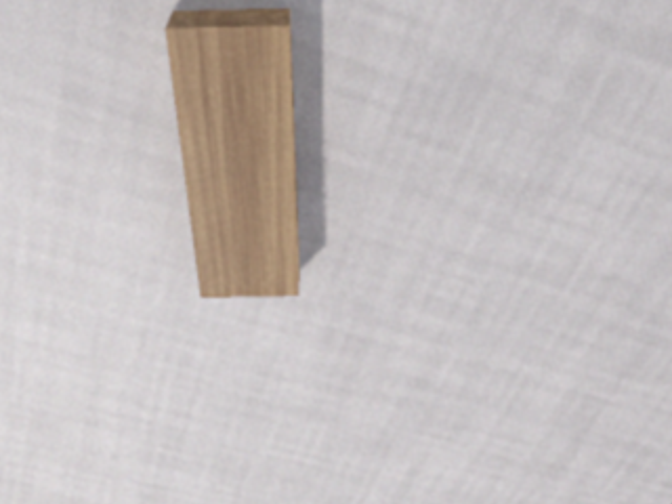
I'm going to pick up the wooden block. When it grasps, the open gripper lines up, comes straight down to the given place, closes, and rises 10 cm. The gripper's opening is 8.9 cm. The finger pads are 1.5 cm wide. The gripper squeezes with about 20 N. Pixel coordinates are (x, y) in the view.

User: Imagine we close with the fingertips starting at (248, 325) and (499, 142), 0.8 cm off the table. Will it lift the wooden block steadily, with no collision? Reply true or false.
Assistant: false
